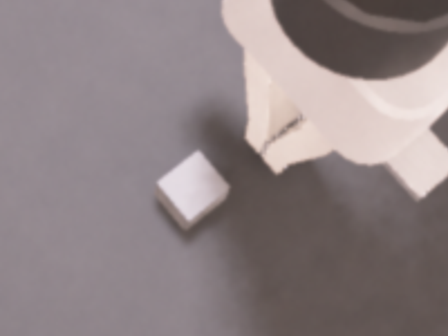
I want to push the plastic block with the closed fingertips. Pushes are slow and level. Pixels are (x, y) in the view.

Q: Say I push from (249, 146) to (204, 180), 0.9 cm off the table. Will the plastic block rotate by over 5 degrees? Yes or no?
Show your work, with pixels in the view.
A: In the view, it goes mostly left.
The center of mass is at (191, 190).
The push's line passes through the center of mass.
Pushing left, through the center of mass, slides it with almost no turn.
Answer: No
